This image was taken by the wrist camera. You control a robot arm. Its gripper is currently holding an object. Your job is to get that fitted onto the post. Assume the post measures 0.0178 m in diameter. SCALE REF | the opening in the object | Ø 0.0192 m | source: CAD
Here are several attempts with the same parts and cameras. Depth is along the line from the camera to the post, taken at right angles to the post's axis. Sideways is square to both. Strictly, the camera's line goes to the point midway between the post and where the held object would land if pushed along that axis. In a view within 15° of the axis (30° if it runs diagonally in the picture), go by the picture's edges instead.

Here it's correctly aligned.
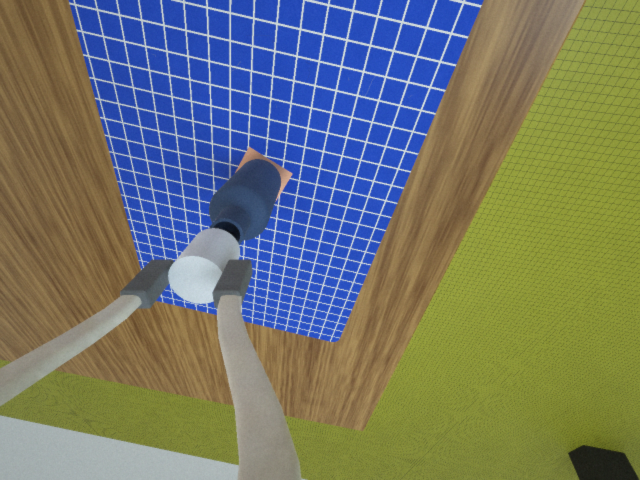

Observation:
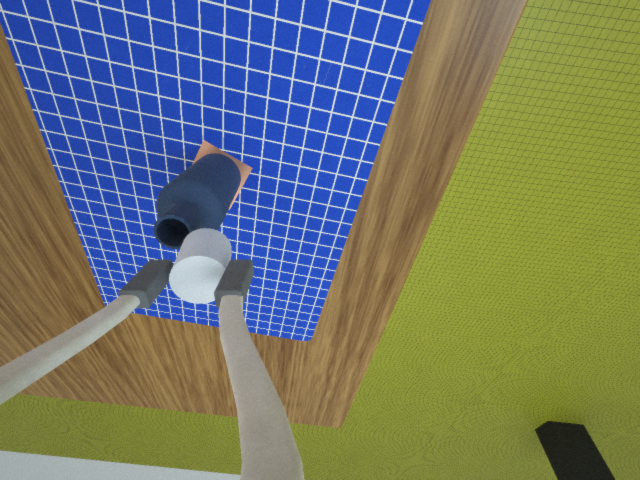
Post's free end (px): (173, 232)

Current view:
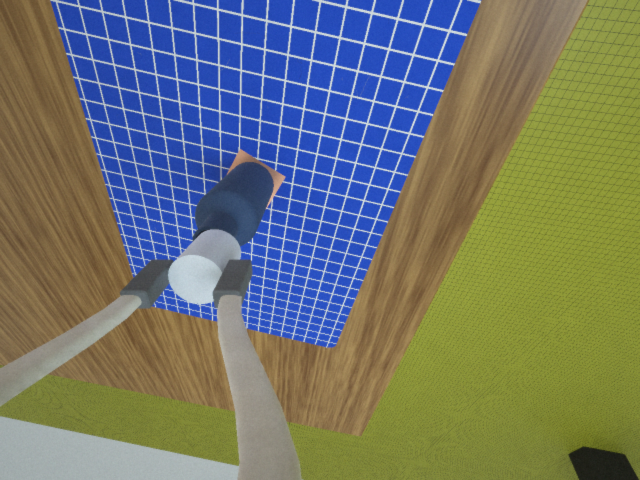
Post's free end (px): (210, 243)

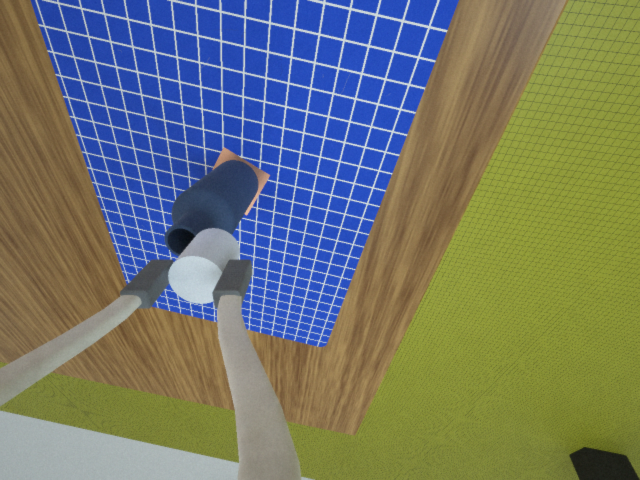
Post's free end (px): (182, 242)

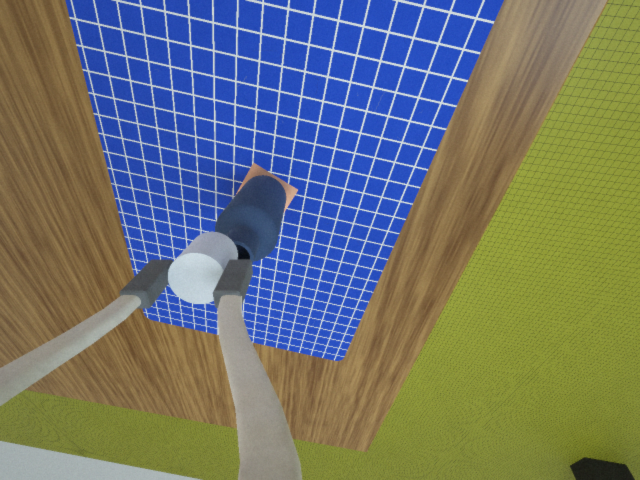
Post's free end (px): (234, 257)

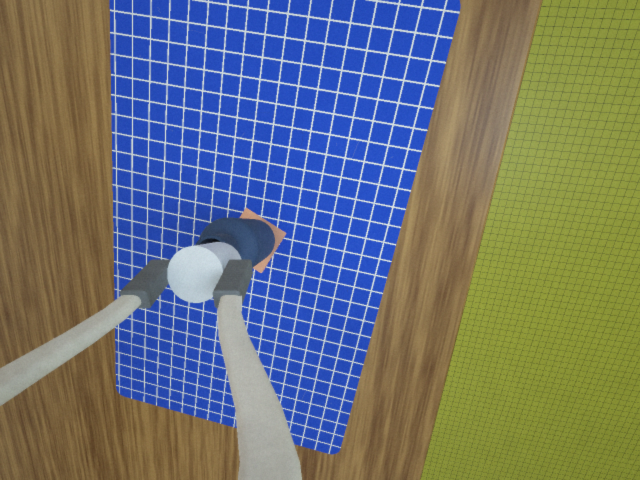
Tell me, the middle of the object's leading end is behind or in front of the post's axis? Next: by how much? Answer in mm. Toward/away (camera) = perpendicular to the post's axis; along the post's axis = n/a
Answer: 4.5 mm in front
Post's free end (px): (211, 252)

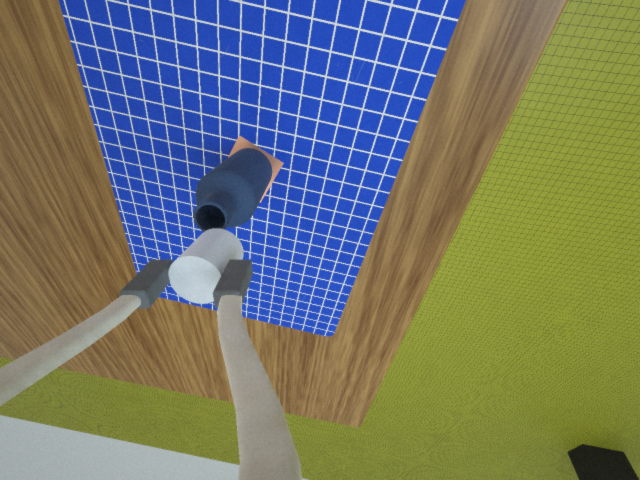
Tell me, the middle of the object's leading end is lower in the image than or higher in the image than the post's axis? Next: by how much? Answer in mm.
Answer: 8.5 mm lower
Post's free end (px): (210, 218)

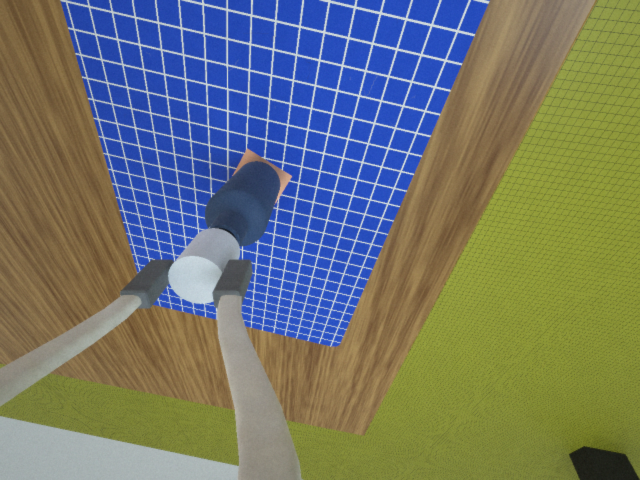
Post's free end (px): (221, 241)
